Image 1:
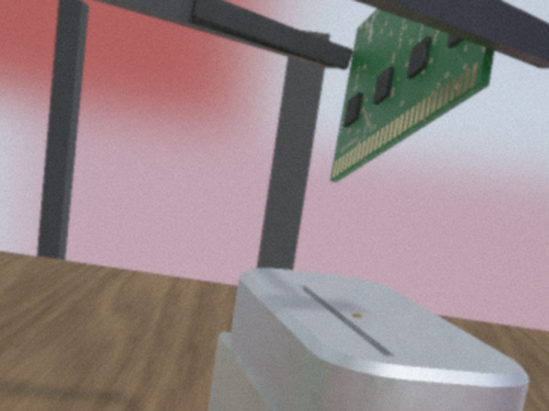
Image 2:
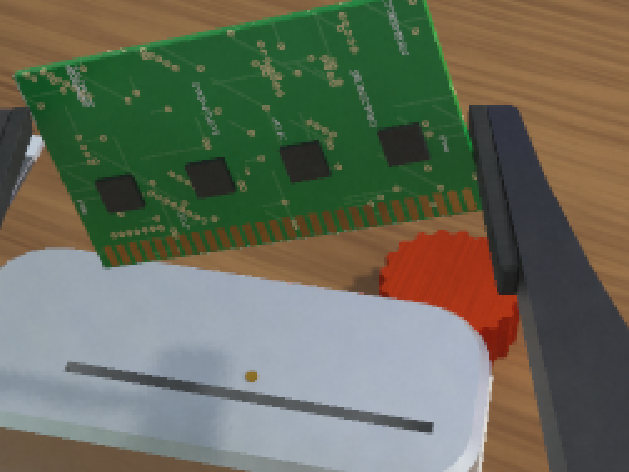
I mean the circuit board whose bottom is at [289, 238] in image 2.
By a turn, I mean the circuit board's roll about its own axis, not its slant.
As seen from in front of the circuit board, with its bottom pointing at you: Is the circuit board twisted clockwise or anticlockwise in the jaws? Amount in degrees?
11.0° anticlockwise
